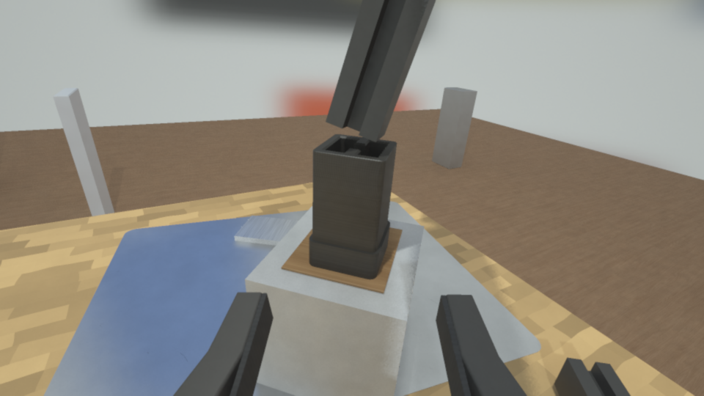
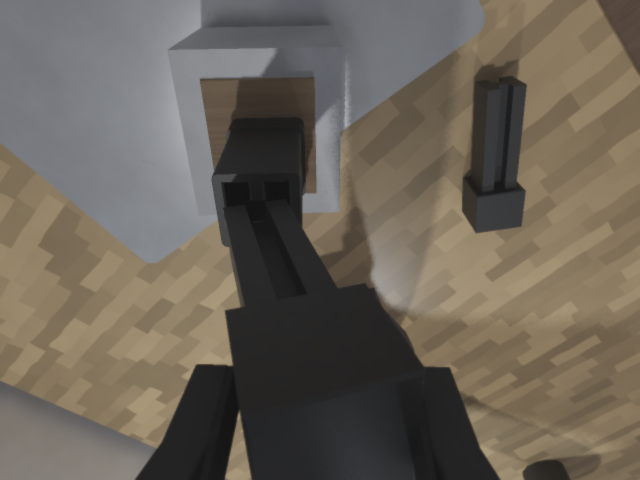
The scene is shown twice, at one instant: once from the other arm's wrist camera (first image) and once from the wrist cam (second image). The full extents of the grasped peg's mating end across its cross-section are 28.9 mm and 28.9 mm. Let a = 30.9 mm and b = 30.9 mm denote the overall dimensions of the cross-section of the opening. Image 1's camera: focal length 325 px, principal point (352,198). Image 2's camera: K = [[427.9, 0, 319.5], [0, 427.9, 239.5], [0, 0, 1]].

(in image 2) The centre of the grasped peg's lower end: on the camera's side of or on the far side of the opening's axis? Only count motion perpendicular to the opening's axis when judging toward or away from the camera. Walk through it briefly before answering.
Image 2: tip at (257,231), opening at (258,211)
Image 1: tip at (356,128), opening at (357,145)
Let g be the gap along the axis, d the offset away from image 2's camera, and s the offset to the right in image 2
s ≈ 1.1 mm
In image 2 it looks 9.2 mm out along the axis: 0.5 g + 0.87 d = 9.2
In image 1 it looks 9.4 mm out along the axis: 0.96 g - 0.25 d - 0.13 s = 9.4
Solving: g = 11.0 mm, d = 4.2 mm
Final answer: far side
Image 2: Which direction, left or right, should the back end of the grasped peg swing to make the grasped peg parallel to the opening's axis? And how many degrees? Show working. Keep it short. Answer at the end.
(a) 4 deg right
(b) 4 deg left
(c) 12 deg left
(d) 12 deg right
Tip at (257,231)
50 mm back along its center line: (278,286)
If it were straight, that would be at (246,301)
The difference has a component of 28.8 px right
At about 2.67 px/mm, that's 28.8 / 2.67 = 10.8 mm
Its back end leans asin(10.8 / 50) = 12° that way, so its tip points left
Final answer: c
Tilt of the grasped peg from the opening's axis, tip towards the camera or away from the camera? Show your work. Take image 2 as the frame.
Tip at (257,231)
50 mm back along its center line: (278,286)
If it were straight, that would be at (246,301)
The difference has a component of 16.3 px towards the camera
At about 2.03 px/mm, that's 16.3 / 2.03 = 8.0 mm
Its back end leans asin(8.0 / 50) = 9° that way, so its tip points away from the camera
Final answer: away
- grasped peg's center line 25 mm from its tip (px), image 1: (372,84)
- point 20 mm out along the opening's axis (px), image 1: (359,111)
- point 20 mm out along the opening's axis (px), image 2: (255,233)
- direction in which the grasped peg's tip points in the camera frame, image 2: [-0.28, -0.43, 0.86]
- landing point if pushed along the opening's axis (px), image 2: (260,219)
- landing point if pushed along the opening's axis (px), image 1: (355,147)
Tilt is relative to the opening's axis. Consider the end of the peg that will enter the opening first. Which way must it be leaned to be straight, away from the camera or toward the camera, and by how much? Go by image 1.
Away from the camera, 2°
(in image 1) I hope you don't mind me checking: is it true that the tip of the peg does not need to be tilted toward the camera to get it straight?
Yes
